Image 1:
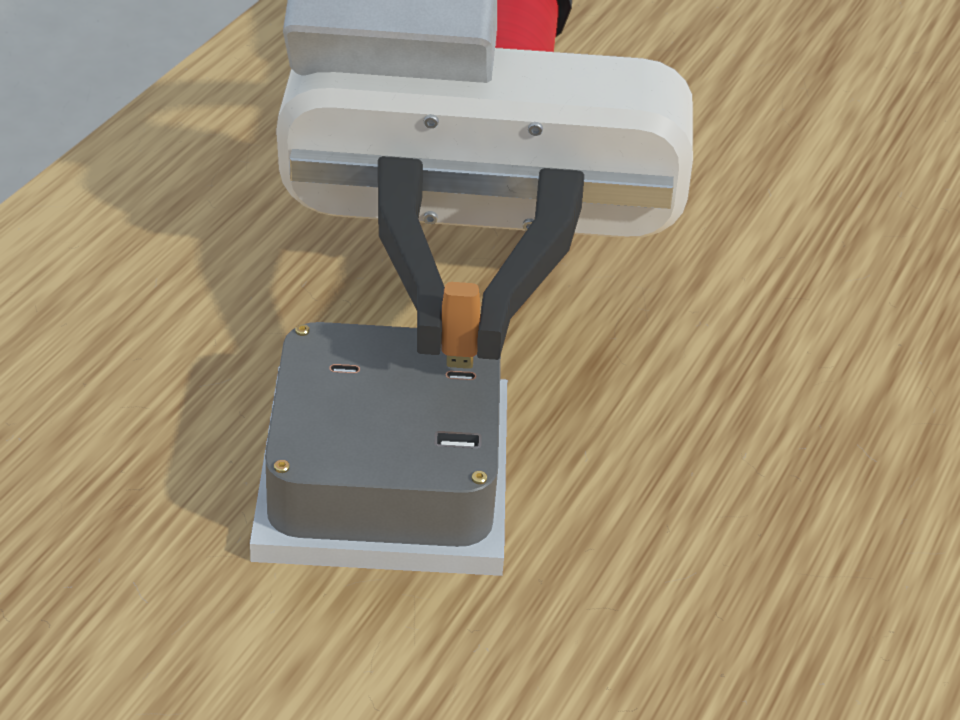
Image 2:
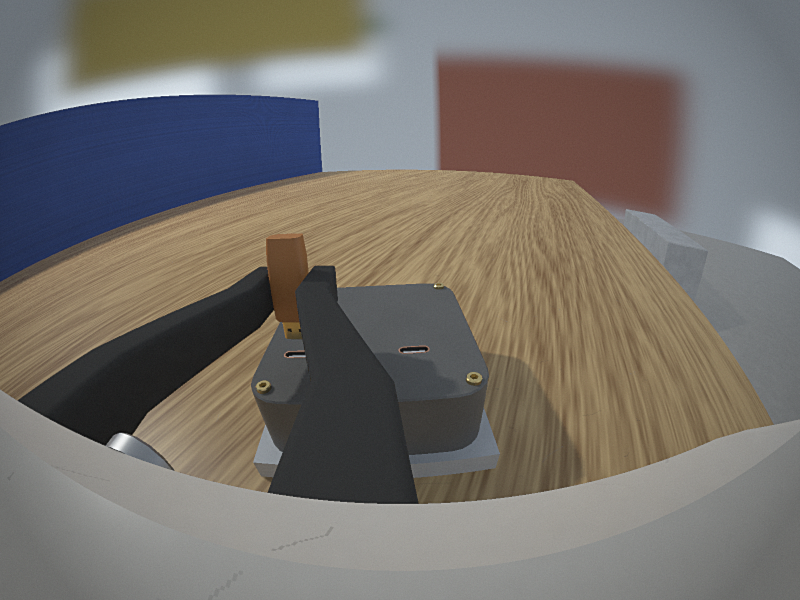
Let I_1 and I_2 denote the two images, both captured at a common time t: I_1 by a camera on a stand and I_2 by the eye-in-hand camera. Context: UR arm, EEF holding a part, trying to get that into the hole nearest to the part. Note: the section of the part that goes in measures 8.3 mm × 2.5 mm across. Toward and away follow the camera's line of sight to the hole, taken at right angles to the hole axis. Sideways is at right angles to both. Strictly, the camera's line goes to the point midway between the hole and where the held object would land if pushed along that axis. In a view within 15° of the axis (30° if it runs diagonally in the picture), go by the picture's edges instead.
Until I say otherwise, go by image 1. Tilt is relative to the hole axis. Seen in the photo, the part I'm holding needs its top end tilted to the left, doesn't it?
No
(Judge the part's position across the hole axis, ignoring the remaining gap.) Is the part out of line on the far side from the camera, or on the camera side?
On the camera side, 1.4 mm.
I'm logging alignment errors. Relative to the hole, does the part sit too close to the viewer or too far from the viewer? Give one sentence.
It sits too close to the viewer.
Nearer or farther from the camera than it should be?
nearer
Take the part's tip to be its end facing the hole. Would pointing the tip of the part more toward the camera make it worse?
No
